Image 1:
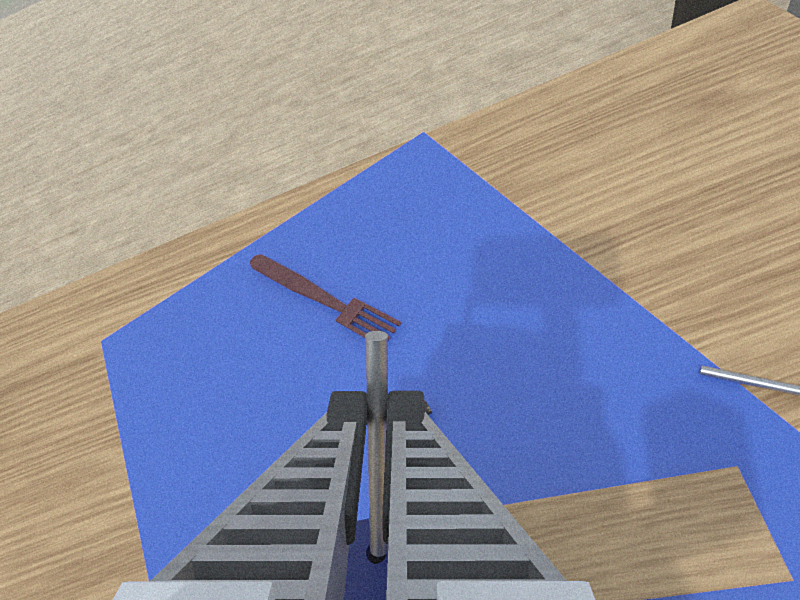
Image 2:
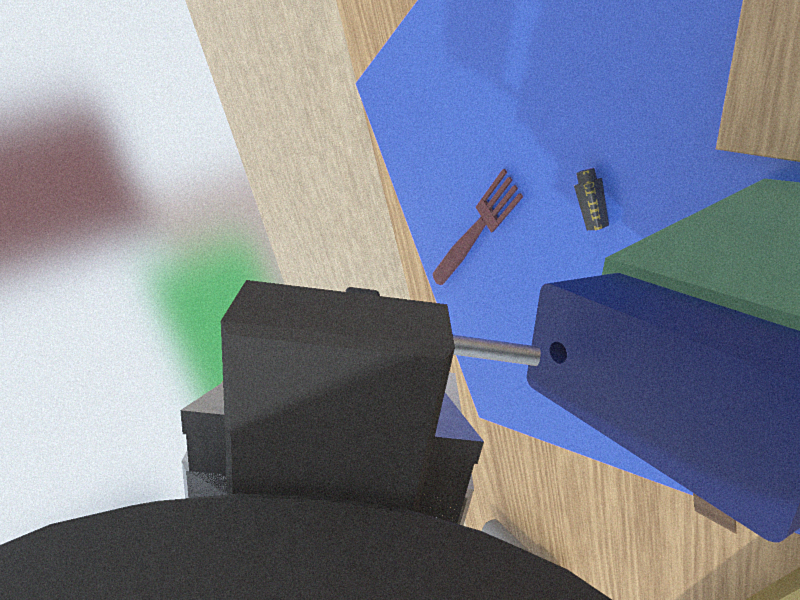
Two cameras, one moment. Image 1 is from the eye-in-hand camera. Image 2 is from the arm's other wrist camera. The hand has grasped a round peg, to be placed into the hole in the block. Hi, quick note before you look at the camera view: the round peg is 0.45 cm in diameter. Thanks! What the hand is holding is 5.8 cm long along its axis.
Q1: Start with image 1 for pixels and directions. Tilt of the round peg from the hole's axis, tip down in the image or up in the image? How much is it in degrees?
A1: 30.0 deg down
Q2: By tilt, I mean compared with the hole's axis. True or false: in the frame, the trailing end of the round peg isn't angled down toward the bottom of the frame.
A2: True
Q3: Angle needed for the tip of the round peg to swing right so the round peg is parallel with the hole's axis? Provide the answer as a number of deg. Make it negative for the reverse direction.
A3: 0.9
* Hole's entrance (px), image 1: (376, 552)
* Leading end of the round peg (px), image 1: (378, 548)
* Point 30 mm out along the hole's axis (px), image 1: (369, 524)
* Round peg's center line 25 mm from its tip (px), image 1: (378, 467)
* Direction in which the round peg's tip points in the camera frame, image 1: [-0.01, 0.92, 0.39]
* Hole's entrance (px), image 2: (558, 352)
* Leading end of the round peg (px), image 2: (536, 356)
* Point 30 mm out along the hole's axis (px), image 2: (454, 378)
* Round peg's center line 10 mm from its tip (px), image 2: (493, 350)
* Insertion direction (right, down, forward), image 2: [0.87, -0.13, 0.49]
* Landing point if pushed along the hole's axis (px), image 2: (560, 350)
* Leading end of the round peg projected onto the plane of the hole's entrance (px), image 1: (380, 554)
